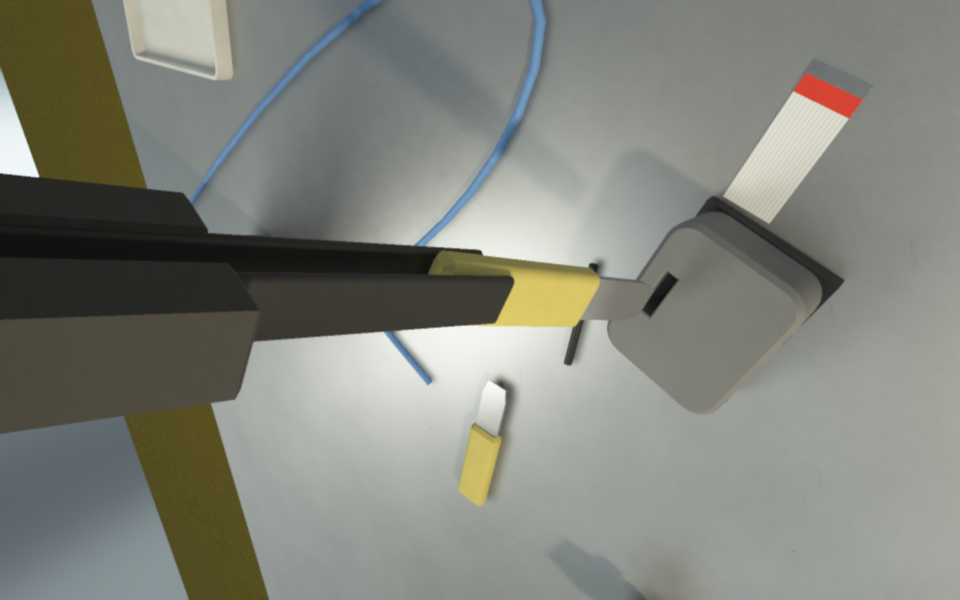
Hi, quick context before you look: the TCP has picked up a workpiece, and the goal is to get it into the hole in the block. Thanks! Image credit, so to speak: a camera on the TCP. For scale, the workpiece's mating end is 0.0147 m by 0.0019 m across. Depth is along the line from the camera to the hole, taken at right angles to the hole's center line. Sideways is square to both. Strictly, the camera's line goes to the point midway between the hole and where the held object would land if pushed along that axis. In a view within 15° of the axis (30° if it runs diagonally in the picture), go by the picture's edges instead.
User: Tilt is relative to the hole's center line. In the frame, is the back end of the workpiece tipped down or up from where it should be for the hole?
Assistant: up

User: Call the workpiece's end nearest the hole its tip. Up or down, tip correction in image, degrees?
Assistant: Up 19°

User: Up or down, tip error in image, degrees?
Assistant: Down 19°

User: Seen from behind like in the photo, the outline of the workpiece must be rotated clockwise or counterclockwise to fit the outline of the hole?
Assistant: clockwise

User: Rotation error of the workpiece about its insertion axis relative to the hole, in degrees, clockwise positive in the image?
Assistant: -7
